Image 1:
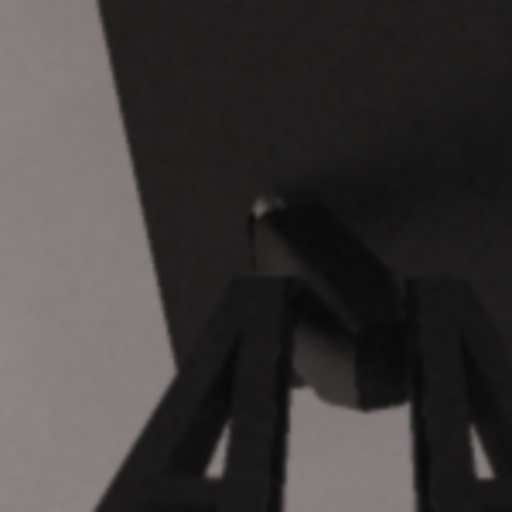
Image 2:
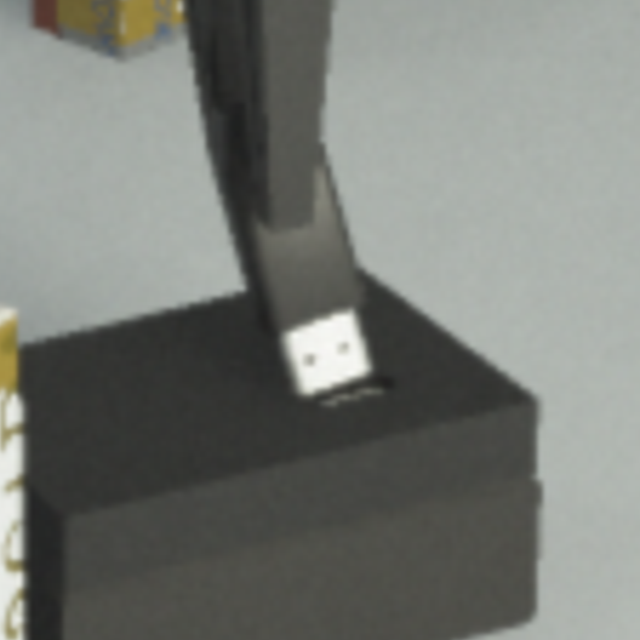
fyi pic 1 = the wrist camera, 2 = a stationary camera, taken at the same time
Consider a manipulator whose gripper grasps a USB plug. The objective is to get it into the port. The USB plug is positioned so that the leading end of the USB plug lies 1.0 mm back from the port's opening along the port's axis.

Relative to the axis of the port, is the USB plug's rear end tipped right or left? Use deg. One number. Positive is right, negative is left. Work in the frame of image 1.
17.9
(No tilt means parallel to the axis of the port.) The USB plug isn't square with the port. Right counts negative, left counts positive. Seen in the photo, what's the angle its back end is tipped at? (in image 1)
-17.9°
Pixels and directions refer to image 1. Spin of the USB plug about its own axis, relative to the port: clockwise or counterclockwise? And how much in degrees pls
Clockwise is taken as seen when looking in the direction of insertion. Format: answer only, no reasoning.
8.7 degrees clockwise
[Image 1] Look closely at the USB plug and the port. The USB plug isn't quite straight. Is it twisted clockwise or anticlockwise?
clockwise
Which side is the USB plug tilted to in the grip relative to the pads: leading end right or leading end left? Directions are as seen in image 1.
left
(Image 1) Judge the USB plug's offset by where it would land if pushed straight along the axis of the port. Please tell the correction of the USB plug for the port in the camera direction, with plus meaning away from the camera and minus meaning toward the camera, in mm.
+2.1 mm
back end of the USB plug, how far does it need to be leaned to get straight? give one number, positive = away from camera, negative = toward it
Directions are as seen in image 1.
+12.4°
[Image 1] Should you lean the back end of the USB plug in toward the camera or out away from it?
away
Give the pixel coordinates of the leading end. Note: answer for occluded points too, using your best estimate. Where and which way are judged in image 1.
(268, 236)
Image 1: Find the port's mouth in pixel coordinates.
(270, 251)
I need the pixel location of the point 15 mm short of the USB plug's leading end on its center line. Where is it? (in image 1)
(320, 295)
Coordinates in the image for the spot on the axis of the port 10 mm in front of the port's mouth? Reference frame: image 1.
(265, 312)
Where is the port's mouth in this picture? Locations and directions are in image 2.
(352, 389)
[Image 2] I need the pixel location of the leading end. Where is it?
(332, 383)
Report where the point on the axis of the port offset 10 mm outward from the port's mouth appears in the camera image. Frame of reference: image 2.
(354, 299)
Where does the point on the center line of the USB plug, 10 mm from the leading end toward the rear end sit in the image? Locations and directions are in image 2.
(305, 289)
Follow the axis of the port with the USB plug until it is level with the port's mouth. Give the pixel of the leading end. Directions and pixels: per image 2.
(331, 392)
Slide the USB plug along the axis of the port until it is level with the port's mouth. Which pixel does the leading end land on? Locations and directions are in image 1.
(269, 230)
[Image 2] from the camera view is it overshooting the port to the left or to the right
to the left
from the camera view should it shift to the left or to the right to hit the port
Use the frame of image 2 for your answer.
to the right
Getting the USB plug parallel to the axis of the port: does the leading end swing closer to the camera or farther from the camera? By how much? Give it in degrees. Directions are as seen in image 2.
14.1 degrees farther
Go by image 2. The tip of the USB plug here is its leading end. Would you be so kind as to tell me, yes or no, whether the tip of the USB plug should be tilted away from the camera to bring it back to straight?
Yes
